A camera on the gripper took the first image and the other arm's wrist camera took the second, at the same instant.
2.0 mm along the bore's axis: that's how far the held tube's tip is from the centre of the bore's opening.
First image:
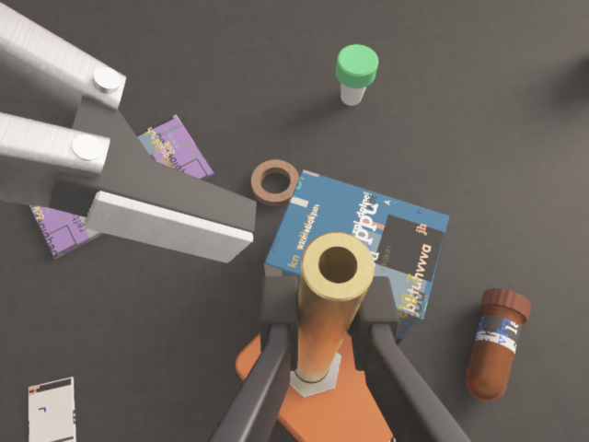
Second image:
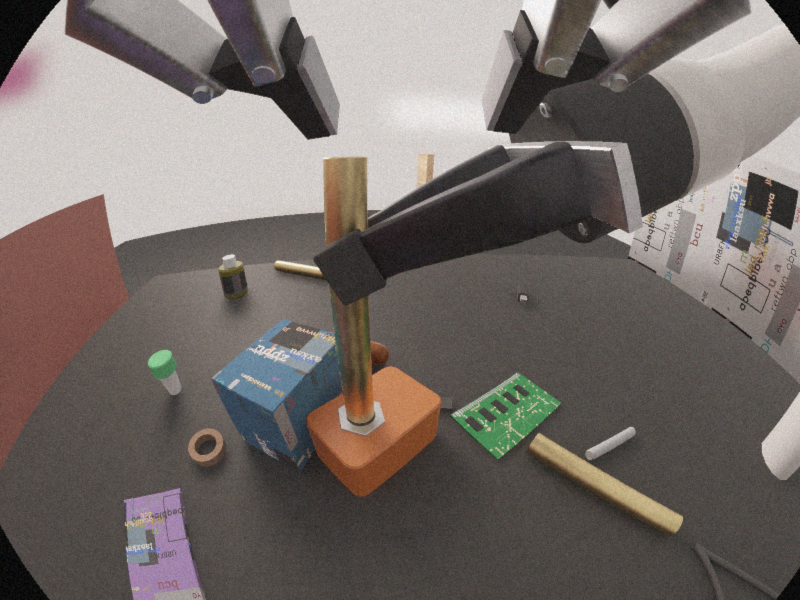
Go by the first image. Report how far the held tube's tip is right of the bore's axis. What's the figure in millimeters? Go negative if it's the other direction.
0.2
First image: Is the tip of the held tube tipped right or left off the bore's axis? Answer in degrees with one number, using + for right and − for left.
0
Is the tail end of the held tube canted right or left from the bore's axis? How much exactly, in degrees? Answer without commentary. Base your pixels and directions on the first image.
0 degrees
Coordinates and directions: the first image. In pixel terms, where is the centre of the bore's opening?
[311, 364]
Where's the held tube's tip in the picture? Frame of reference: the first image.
[311, 363]
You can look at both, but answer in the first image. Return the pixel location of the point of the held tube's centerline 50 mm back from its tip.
[317, 339]
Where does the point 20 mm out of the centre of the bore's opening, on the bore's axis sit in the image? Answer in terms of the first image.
[313, 356]
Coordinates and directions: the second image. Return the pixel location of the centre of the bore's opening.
[360, 414]
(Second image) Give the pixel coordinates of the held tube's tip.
[360, 412]
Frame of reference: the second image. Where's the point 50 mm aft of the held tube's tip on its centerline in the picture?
[352, 340]
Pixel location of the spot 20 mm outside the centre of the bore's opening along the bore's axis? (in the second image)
[357, 390]
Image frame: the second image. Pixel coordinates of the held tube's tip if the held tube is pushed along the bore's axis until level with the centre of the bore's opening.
[360, 414]
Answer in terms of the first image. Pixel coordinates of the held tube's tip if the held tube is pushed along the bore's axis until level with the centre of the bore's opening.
[311, 363]
